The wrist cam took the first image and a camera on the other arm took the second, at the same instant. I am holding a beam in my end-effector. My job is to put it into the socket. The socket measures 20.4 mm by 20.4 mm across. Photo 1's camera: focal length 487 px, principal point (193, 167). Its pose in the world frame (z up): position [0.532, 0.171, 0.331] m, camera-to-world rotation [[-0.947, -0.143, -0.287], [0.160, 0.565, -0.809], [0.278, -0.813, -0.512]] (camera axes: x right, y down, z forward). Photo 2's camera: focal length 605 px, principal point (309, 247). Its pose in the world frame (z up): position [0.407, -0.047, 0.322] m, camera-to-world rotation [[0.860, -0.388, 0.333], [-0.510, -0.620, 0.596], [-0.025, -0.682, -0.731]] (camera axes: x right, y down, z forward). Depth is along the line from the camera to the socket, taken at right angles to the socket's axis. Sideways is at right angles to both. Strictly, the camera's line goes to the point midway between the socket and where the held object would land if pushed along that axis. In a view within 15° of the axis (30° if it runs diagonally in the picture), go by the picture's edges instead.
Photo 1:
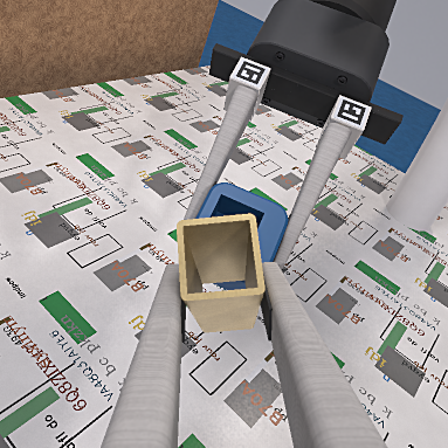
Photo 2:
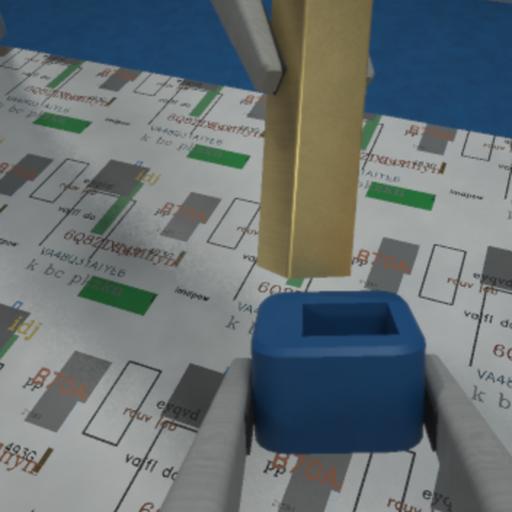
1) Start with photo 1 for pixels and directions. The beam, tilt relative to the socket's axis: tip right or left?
Right

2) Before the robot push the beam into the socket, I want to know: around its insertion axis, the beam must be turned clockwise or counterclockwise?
Clockwise

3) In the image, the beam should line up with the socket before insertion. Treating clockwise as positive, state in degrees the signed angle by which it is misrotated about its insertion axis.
-29°

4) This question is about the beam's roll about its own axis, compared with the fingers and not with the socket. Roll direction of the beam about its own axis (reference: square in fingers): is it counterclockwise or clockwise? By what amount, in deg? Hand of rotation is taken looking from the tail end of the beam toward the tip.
4° counterclockwise

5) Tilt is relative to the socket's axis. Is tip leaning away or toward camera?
away

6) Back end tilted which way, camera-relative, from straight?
Toward the camera.

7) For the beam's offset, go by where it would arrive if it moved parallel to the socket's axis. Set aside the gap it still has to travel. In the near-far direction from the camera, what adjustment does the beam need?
Move it farther from the camera.

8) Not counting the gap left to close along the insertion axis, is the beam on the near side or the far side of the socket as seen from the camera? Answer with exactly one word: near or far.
near
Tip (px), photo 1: (225, 303)
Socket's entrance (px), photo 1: (233, 223)
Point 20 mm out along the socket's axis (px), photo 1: (239, 204)
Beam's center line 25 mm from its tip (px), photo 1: (224, 292)
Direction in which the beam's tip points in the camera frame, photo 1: [0.08, 0.41, 0.91]
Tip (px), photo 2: (302, 270)
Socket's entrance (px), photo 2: (347, 318)
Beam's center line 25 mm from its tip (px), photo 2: (309, 179)
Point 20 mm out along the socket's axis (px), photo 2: (347, 231)
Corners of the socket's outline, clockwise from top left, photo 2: (302, 303), (387, 302), (399, 334), (302, 336)
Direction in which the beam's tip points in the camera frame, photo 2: [-0.07, 0.99, 0.14]
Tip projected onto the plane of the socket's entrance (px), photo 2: (303, 276)
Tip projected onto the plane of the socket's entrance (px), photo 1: (225, 304)
